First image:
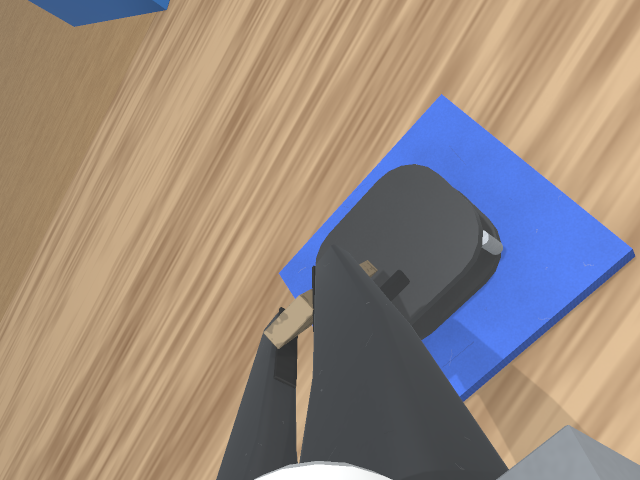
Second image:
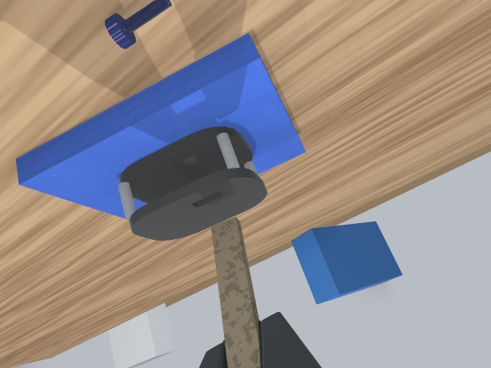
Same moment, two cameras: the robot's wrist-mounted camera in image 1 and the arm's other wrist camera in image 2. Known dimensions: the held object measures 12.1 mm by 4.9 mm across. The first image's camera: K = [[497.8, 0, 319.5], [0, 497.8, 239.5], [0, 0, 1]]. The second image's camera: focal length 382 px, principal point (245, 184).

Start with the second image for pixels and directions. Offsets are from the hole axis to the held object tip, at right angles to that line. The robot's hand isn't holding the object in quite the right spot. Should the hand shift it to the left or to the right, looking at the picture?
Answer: It should shift it to the left.
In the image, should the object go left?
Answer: Yes
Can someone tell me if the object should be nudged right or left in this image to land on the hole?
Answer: It should be nudged left.
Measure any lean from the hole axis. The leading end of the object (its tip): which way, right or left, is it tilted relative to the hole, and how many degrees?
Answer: Right, 7.7°
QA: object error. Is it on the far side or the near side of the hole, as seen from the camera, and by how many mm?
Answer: Far side, 4.3 mm
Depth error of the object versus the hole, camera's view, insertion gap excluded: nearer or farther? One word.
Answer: farther
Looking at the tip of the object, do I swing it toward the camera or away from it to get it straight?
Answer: Toward
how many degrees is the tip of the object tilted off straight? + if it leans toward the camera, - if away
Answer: -23.2°
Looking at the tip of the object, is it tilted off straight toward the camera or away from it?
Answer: Away
